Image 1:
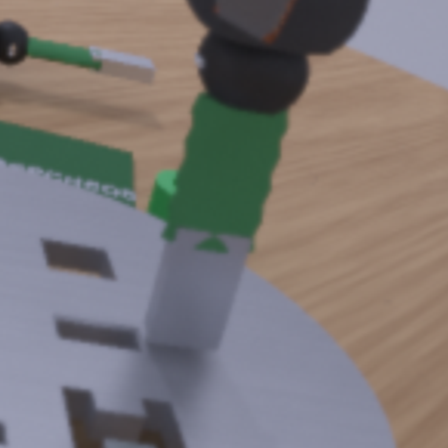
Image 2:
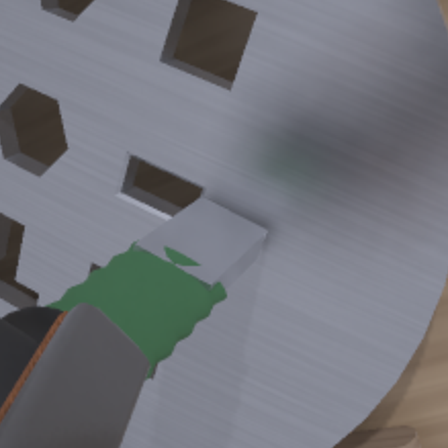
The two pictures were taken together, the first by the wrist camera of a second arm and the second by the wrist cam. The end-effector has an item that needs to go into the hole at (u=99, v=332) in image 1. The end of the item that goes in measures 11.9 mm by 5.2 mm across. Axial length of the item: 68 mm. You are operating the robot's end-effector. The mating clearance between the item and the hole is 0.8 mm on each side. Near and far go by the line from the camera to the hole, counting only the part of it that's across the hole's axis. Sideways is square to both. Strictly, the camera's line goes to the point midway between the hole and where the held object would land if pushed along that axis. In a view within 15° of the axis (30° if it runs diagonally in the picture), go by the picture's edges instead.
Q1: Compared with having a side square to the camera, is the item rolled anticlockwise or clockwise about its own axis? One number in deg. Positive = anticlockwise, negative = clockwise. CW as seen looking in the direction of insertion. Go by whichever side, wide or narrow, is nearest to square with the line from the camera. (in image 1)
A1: 18.4
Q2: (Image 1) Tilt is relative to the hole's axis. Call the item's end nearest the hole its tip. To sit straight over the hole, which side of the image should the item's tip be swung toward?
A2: Left
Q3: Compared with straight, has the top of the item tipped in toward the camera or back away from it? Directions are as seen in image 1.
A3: It has tipped 4.4 degrees in toward the camera.
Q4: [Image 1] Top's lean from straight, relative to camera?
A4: 4.4° toward the camera.
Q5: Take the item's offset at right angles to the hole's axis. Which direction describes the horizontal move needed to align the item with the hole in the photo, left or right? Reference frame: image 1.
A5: Left
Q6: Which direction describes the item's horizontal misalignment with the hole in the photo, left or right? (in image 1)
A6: Right
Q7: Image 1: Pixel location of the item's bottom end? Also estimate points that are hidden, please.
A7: (180, 338)
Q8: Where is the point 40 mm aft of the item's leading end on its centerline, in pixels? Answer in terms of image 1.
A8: (243, 106)
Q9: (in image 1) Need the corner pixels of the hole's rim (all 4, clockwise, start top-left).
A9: (56, 315), (135, 328), (143, 350), (61, 337)
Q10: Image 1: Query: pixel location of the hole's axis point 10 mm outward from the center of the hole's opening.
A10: (115, 276)
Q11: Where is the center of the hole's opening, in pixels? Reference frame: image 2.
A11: (158, 191)
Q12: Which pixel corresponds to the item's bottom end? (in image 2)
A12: (230, 226)
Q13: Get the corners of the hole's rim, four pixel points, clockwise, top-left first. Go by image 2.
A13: (128, 156), (201, 189), (189, 227), (118, 193)
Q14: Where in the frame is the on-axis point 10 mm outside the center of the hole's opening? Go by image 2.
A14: (130, 209)
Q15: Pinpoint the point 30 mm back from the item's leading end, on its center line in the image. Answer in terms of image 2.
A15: (130, 311)
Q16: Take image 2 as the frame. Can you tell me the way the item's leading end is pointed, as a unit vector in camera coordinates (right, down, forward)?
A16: [0.29, -0.31, 0.91]
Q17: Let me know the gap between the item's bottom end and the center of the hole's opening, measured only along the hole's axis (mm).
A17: 1.2 mm
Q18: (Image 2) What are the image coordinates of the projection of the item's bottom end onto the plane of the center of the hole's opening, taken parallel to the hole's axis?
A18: (232, 224)
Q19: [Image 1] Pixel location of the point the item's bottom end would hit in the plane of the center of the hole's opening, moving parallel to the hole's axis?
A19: (178, 345)
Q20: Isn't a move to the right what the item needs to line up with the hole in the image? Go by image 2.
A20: No
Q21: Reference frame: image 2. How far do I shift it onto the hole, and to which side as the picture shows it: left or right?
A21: 12.7 mm to the left
